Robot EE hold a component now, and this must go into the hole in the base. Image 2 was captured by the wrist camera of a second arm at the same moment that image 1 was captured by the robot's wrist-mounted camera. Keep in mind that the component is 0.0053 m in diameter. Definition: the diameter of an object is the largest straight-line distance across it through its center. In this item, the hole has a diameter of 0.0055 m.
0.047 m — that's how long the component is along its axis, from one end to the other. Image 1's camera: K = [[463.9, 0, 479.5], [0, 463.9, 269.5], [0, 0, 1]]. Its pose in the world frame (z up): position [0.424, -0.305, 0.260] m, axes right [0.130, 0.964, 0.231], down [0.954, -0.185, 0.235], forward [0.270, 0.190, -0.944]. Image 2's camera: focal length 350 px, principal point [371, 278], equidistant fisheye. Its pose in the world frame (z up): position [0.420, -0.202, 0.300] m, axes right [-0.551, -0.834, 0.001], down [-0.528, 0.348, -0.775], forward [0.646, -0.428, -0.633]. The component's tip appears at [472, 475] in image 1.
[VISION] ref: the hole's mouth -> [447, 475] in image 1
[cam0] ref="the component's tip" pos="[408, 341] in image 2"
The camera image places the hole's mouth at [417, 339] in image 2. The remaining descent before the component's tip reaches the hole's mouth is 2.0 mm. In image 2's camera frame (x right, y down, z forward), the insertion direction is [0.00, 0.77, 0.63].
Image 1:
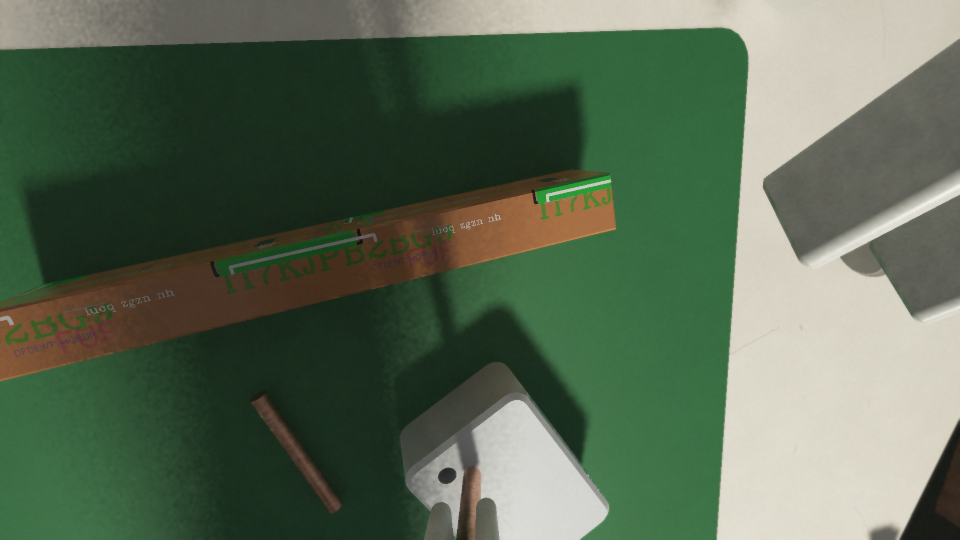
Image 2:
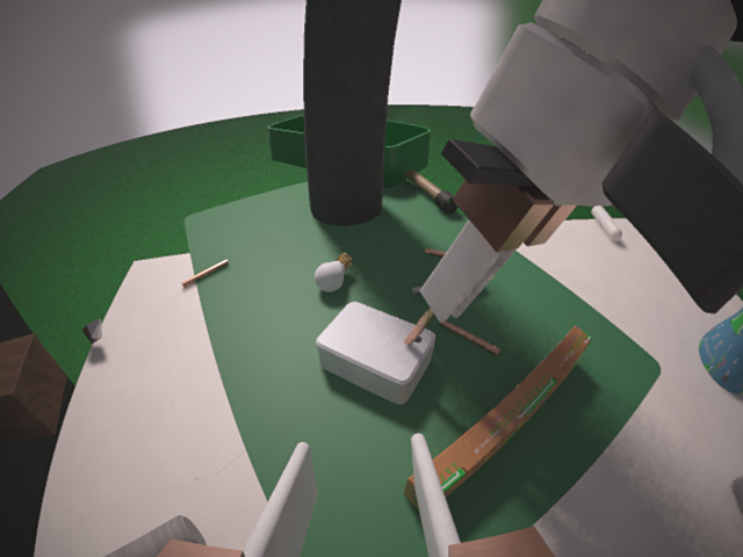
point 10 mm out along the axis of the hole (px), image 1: [453, 499]
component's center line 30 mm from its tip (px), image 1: [468, 528]
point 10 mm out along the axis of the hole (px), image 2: [419, 327]
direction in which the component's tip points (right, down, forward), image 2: [-0.33, 0.63, 0.70]
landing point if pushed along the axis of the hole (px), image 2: [407, 344]
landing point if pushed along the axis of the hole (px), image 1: [470, 470]
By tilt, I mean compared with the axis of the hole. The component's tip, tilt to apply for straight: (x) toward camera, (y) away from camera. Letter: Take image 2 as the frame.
x
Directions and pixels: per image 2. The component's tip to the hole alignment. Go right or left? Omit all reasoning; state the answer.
right
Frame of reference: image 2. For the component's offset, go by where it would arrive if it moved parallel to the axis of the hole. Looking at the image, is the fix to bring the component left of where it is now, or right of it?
The fix is to bring it right.
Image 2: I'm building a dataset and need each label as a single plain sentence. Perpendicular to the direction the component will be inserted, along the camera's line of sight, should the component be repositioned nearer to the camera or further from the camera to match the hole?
It should be repositioned further from the camera.
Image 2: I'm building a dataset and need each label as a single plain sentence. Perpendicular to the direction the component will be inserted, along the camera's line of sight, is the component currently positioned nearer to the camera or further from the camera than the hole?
It is positioned nearer to the camera.
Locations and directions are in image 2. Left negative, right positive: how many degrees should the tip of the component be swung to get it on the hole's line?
20.5°
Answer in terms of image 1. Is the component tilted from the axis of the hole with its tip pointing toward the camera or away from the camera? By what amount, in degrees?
away, 19.1°
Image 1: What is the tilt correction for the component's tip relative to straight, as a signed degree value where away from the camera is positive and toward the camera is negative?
-19.1°
